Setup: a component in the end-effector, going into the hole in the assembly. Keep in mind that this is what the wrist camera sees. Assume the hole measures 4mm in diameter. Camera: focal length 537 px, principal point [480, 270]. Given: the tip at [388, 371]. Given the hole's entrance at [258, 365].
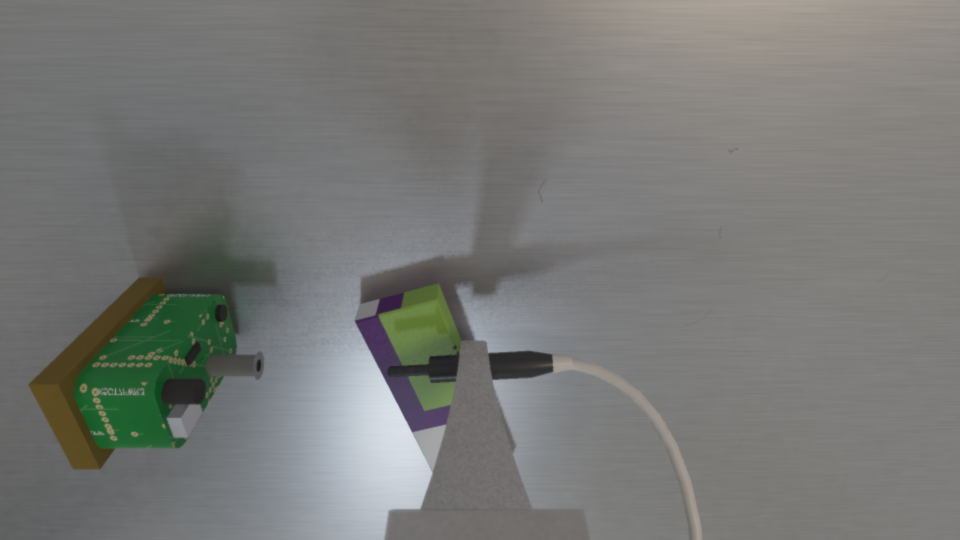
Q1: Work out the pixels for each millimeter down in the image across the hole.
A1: 3.2
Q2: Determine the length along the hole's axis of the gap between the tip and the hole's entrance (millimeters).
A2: 41.1 mm
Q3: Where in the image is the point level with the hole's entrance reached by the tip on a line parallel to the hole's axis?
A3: [260, 371]
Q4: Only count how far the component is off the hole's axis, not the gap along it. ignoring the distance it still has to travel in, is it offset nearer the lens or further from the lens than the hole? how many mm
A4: further from the lens, 1.6 mm
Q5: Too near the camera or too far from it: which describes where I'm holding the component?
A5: Too far from it.
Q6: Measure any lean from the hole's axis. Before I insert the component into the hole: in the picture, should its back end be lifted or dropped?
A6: Dropped
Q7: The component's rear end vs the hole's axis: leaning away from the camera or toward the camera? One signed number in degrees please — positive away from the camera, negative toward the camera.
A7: -8
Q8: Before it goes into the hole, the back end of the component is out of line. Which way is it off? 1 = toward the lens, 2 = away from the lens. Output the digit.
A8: 1
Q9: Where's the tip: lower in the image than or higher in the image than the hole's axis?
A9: Lower
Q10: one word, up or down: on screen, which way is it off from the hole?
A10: down
